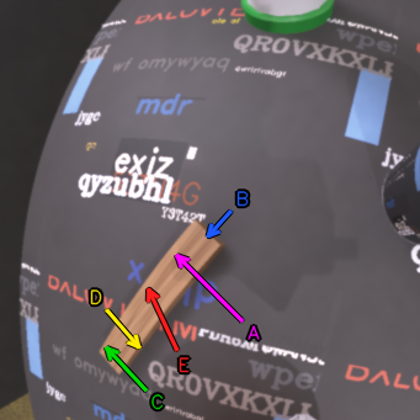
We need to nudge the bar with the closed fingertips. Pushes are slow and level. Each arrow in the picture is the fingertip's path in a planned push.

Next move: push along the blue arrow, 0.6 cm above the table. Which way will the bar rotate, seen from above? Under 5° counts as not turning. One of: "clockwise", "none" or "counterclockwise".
none
